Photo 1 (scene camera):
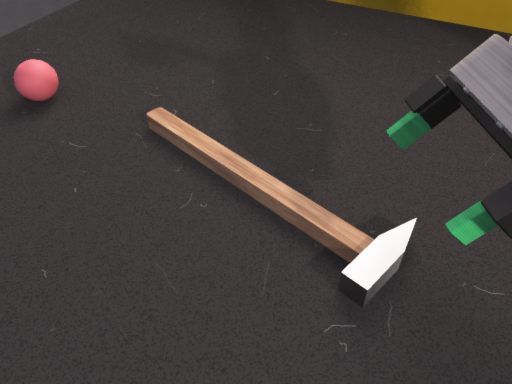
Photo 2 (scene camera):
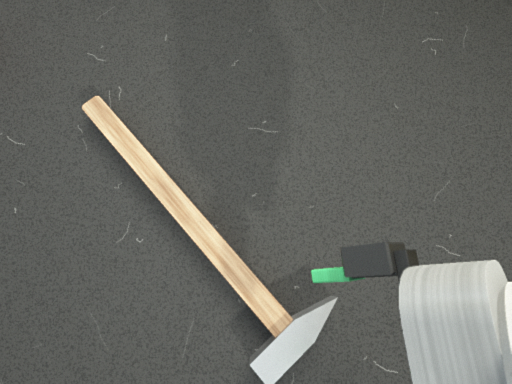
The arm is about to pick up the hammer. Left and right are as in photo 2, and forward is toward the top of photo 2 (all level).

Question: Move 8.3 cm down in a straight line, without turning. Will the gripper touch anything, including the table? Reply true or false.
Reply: true
